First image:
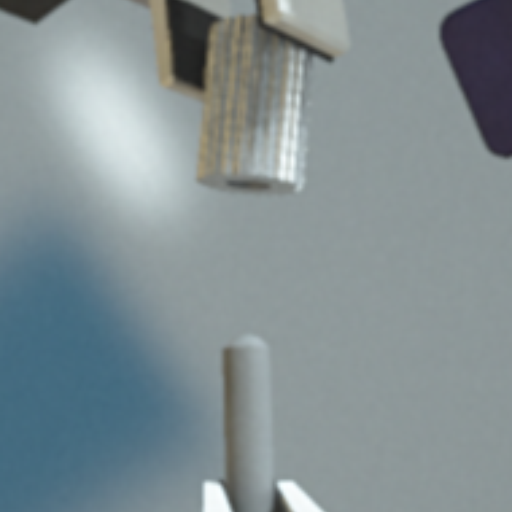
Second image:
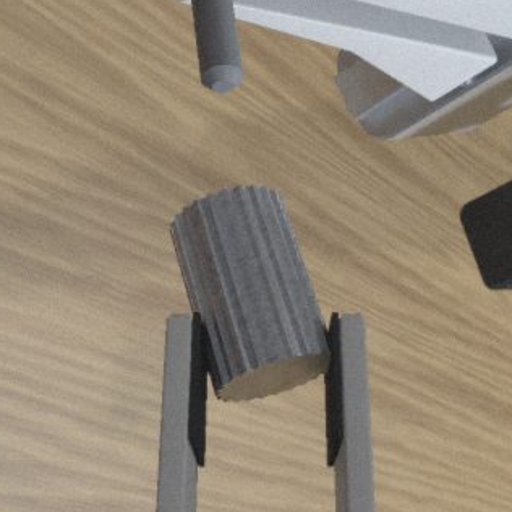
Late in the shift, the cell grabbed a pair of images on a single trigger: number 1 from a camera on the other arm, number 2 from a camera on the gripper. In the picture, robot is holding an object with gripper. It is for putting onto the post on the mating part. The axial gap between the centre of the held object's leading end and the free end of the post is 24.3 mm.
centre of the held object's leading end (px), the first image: (248, 184)
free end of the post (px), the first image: (245, 337)
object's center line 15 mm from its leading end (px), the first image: (257, 89)
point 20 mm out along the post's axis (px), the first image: (242, 203)
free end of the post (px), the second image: (223, 86)
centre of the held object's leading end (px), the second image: (226, 215)
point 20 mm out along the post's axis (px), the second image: (238, 200)
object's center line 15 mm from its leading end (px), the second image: (257, 314)
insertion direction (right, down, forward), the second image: [-0.13, -0.89, 0.44]
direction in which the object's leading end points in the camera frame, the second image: [-0.29, -0.86, 0.42]
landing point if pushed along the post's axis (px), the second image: (208, 72)
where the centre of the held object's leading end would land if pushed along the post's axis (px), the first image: (253, 342)
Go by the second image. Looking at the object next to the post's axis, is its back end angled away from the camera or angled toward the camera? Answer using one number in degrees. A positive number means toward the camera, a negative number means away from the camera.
-1
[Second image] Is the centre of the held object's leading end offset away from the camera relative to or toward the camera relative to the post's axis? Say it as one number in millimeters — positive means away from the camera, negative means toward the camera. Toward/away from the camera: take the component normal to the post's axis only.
-4.2
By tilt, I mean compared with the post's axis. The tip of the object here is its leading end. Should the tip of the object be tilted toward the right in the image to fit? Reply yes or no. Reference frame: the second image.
yes
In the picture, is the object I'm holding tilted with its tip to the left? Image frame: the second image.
Yes
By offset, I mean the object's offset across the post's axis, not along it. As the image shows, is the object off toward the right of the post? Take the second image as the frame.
No
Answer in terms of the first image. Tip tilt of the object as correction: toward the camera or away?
As correction, the tip should be tilted 6° toward the camera.
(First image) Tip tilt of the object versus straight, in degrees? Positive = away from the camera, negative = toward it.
+6°
